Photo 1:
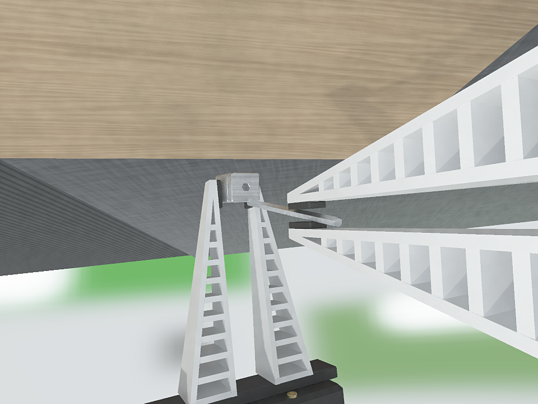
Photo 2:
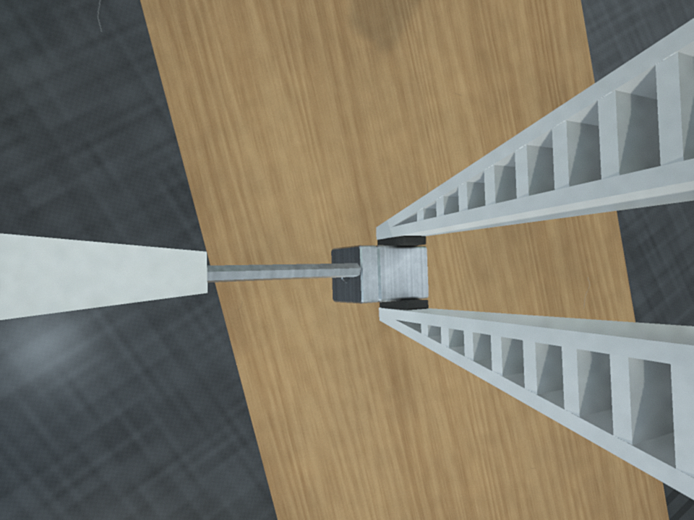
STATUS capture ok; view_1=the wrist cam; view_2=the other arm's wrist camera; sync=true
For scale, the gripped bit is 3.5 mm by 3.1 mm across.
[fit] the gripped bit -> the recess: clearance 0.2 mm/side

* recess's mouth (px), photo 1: x=245, y=187
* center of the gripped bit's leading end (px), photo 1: x=249, y=202
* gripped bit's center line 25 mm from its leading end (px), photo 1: x=274, y=208
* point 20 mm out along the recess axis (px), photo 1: x=264, y=184
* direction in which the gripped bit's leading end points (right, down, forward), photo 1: [-0.45, -0.10, 0.89]
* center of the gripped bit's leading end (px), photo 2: x=356, y=269
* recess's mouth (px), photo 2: x=345, y=274
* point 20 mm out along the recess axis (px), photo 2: x=277, y=276
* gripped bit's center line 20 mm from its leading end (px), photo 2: x=290, y=271
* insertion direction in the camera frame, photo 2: [0.83, -0.01, 0.56]
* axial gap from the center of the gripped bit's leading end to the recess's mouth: 1.7 mm
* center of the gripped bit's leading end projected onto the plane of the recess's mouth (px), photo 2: x=362, y=269
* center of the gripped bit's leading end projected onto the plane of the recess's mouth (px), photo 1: x=248, y=202

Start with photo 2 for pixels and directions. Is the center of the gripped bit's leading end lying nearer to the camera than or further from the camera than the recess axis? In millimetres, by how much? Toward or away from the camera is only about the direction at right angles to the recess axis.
nearer, 7.6 mm

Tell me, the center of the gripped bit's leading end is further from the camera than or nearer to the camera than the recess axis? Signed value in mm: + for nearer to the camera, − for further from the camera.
7.6

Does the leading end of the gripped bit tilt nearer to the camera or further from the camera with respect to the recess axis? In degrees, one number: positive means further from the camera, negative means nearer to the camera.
6

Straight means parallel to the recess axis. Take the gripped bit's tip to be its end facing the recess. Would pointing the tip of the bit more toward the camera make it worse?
No

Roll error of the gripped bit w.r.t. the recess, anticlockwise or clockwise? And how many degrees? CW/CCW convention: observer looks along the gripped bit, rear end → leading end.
Can't tell exactly from this view: probably between 21 deg clockwise and 10 deg anticlockwise. I'd look again from closer, or from another side.
